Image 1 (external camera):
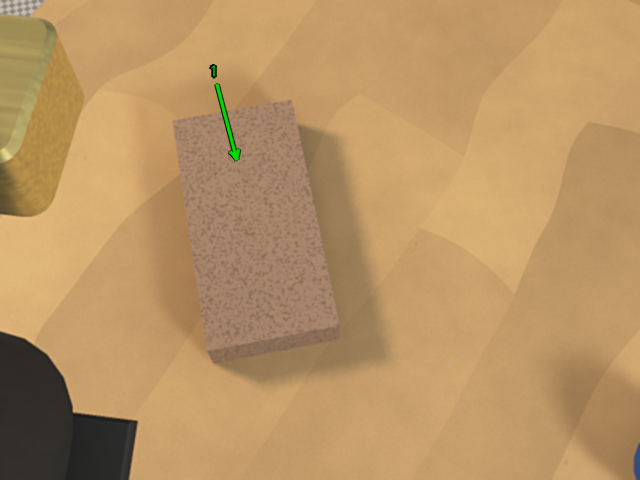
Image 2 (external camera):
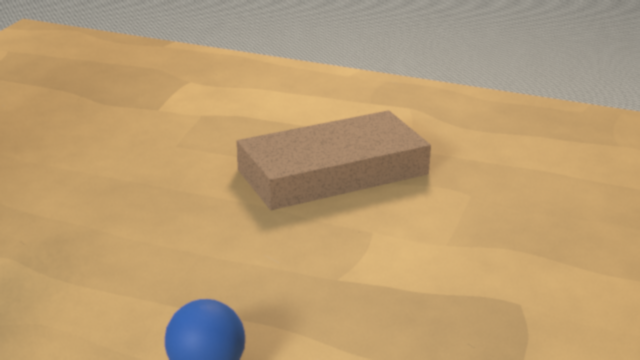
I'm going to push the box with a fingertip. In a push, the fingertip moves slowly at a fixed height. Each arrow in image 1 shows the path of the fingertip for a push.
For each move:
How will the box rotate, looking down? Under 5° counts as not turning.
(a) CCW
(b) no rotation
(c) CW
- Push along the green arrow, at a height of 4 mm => b
